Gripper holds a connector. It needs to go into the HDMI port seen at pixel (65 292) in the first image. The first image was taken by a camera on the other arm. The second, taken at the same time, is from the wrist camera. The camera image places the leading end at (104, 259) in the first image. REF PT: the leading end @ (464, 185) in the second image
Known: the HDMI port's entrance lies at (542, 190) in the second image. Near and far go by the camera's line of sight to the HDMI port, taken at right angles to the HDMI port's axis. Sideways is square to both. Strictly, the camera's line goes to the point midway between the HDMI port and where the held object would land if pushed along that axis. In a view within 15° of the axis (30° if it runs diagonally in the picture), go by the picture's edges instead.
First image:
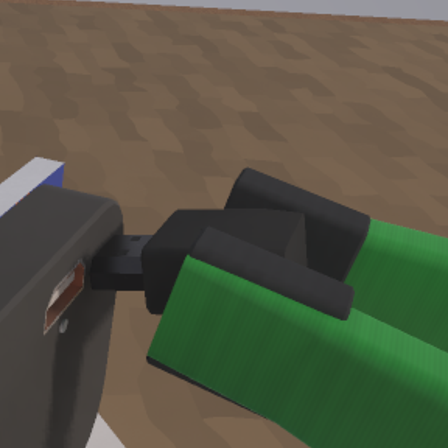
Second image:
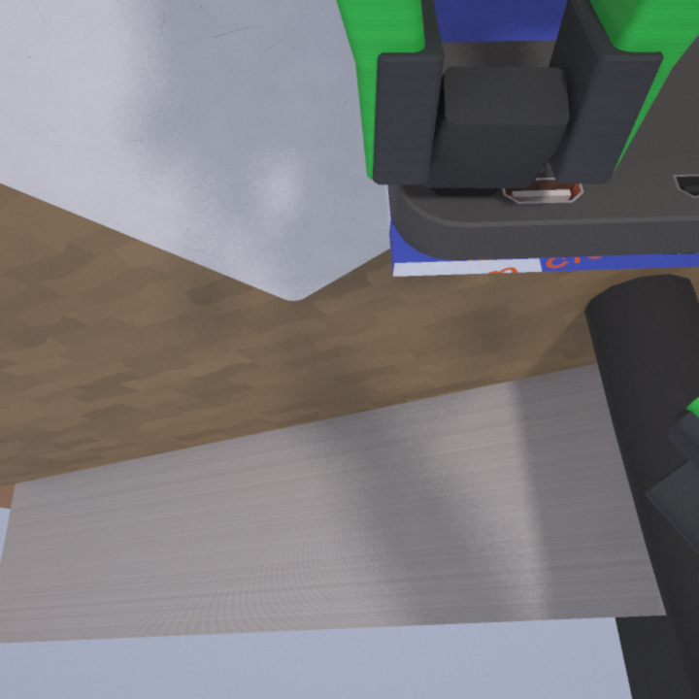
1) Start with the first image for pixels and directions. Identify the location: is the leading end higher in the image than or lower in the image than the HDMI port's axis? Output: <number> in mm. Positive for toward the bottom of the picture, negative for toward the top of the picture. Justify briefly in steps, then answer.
Leading end at (104, 259), HDMI port at (65, 292)
Gap along the axis ≈ 0.7 mm
Pushed straight in, it lands at (100, 258)
Its miss has a component of 41.8 px toward the top of the picture
Scale that way ≈ 6.82 px/mm
Offset = 41.8 / 6.82 = 6.1 mm
So: -6.1

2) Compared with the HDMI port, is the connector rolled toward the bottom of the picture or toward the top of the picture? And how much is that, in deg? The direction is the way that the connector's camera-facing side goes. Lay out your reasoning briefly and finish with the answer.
Across its leading end, its midline runs from (103, 245) to (106, 272)
Matched to the HDMI port, that would run from (102, 245) to (106, 272)
So it's rolled about 2° toward the top of the picture
So: Up, 2°

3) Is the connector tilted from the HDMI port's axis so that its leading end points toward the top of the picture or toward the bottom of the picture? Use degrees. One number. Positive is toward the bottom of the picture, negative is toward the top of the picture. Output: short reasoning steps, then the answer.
Leading end at (104, 259)
20 mm back along its center line: (235, 260)
If it were straight, that would be at (234, 291)
The difference has a component of 29.9 px toward the top of the picture
At about 6.88 px/mm, that's 29.9 / 6.88 = 4.3 mm
Its tail end leans asin(4.3 / 20) = 12° that way, so its leading end points toward the bottom of the picture
So: 12

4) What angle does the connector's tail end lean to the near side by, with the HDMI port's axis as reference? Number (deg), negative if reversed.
7

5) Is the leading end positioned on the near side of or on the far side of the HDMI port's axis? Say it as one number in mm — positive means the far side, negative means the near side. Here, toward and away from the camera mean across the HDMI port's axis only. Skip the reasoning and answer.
14.0

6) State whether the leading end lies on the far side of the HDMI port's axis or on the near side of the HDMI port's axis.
Far side
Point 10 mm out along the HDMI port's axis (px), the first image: (134, 310)
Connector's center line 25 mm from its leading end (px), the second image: (499, 109)
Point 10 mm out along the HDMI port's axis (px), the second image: (560, 153)
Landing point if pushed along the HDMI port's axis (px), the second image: (463, 188)
